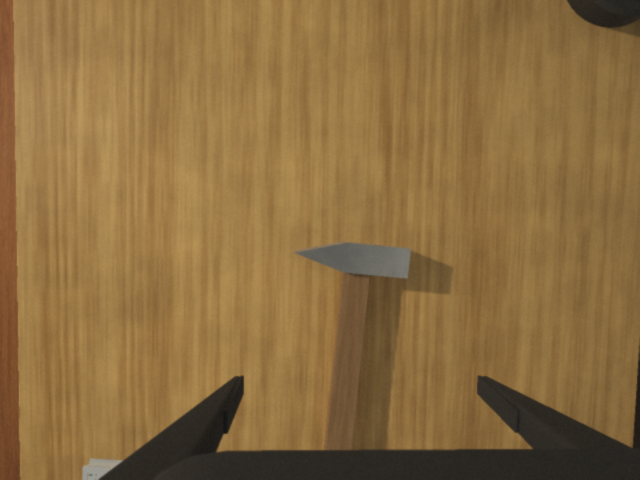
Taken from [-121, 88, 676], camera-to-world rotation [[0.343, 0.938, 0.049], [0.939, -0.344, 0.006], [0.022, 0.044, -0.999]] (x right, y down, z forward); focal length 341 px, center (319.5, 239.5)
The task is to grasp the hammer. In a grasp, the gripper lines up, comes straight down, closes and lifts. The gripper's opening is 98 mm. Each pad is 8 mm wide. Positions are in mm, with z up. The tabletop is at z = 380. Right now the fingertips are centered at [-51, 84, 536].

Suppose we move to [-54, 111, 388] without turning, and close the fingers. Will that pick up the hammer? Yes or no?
Yes

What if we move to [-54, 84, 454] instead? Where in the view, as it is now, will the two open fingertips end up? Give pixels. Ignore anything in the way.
[267, 322] and [416, 323]

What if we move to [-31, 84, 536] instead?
[261, 428] and [492, 427]

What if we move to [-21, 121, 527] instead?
[349, 407] and [564, 407]

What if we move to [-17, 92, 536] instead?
[291, 452] and [520, 451]

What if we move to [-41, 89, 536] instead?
[263, 403] and [495, 403]

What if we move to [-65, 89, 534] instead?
[243, 348] and [474, 349]

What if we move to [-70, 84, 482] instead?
[251, 310] and [421, 310]
